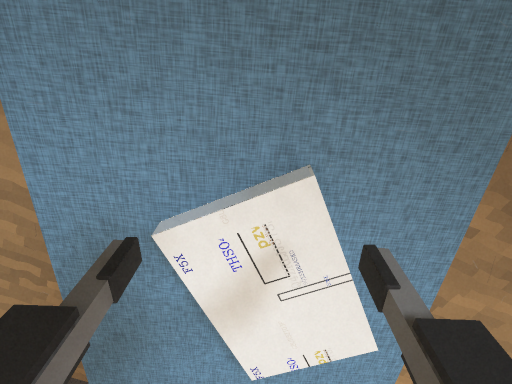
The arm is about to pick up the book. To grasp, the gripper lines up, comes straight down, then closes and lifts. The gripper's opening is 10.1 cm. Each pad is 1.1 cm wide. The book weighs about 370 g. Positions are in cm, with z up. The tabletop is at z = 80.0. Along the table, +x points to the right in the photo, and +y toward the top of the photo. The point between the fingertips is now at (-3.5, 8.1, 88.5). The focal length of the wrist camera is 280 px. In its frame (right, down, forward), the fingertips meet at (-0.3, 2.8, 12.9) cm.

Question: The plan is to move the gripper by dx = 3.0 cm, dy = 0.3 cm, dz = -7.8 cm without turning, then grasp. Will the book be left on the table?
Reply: Yes
